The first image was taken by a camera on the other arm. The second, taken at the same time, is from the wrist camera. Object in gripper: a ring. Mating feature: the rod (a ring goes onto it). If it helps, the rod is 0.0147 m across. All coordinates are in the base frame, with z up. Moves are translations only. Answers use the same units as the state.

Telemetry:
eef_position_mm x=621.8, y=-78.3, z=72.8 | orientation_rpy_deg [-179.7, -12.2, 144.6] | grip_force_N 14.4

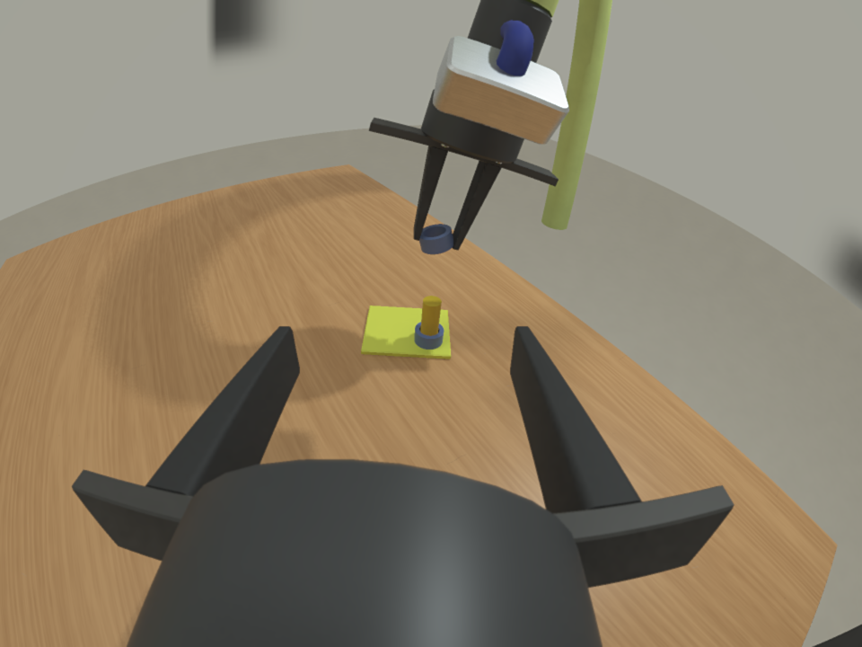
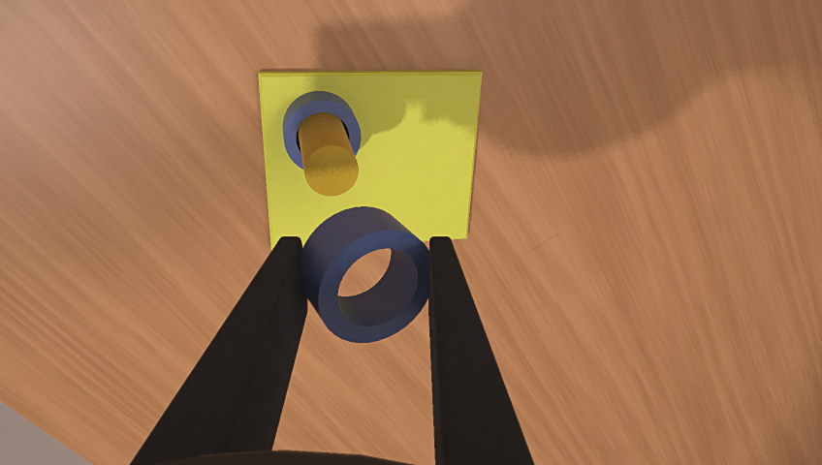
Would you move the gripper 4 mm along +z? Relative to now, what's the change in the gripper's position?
x=0.0, y=0.0, z=4.0
